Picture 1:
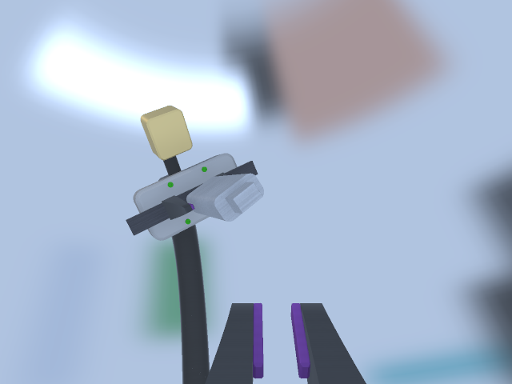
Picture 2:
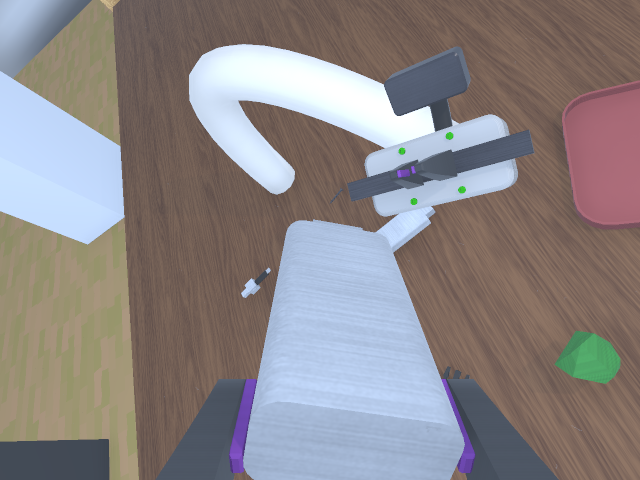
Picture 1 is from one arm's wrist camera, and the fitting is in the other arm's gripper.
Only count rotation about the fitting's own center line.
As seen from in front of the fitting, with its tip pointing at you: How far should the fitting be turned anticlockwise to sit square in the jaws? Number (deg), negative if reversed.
-11
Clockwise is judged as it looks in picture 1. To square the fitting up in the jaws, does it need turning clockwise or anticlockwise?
Clockwise
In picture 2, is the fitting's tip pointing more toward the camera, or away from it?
Away
